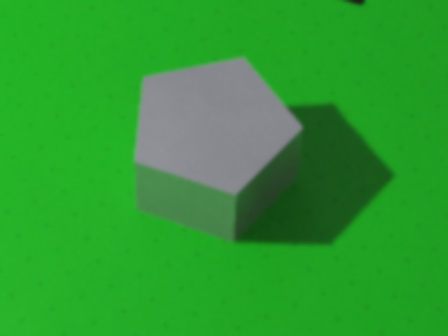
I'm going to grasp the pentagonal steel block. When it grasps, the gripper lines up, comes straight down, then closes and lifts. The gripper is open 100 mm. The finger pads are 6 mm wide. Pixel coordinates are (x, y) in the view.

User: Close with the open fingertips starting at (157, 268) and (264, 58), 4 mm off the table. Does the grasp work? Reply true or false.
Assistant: true
